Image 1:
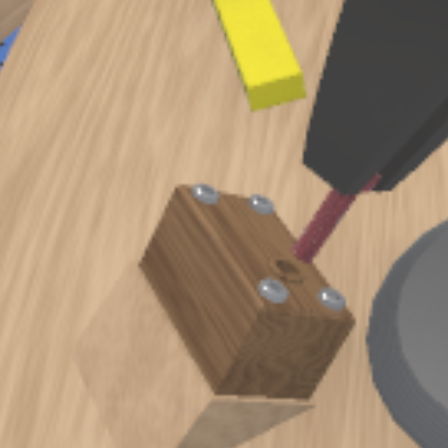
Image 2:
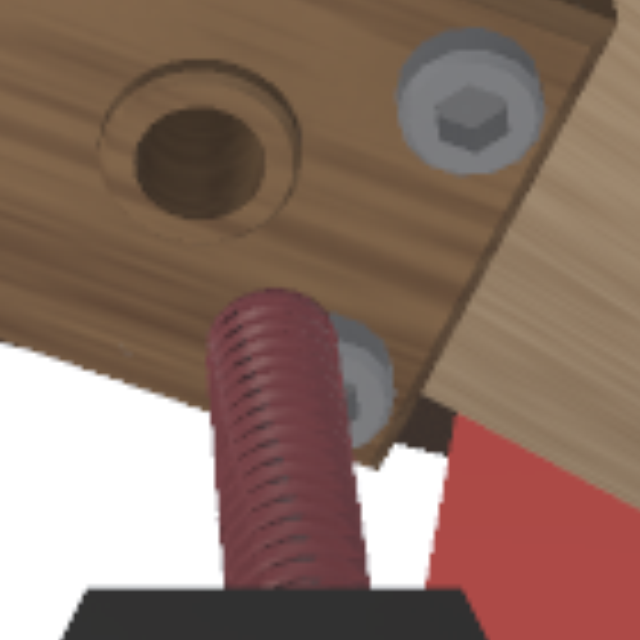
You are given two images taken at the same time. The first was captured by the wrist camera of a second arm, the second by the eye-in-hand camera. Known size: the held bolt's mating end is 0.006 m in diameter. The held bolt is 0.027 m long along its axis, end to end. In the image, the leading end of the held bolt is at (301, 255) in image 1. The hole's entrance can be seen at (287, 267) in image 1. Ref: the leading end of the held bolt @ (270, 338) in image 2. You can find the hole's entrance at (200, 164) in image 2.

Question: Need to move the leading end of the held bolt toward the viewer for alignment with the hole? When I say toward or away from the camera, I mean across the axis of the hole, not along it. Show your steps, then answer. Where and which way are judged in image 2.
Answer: Image 2: tip at (270, 338), hole at (200, 164)
Image 1: tip at (301, 255), hole at (287, 267)
Let g be the gap along the axis, d the offset away from image 2's camera, and s the offset to the right in image 2
s ≈ 3.5 mm
In image 2 it looks 7.1 mm out along the axis: 0.63 g + 0.78 d - 0.02 s = 7.1
In image 1 it looks 4.1 mm out along the axis: 0.91 g - 0.36 d - 0.19 s = 4.1
Solving: g = 6.7 mm, d = 3.8 mm
=> yes

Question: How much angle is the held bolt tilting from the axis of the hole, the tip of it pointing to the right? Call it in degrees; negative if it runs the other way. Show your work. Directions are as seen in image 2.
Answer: Tip at (270, 338)
10 mm back along its center line: (290, 526)
If it were straight, that would be at (270, 524)
The difference has a component of 20.7 px to the right
At about 24.51 px/mm, that's 20.7 / 24.51 = 0.8 mm
Its tail end leans asin(0.8 / 10) = 5° that way, so its tip points to the left
=> -5
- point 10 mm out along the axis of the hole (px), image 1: (307, 234)
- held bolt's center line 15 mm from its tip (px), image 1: (335, 206)
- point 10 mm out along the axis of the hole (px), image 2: (192, 322)
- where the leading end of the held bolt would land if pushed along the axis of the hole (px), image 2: (270, 233)
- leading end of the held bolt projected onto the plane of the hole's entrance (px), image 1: (288, 278)

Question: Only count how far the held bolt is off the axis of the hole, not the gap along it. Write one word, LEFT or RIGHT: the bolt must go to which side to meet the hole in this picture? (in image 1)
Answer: LEFT

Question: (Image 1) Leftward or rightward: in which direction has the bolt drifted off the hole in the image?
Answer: Rightward

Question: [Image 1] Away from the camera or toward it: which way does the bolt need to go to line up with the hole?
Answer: away

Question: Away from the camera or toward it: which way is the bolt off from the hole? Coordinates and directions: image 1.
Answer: toward
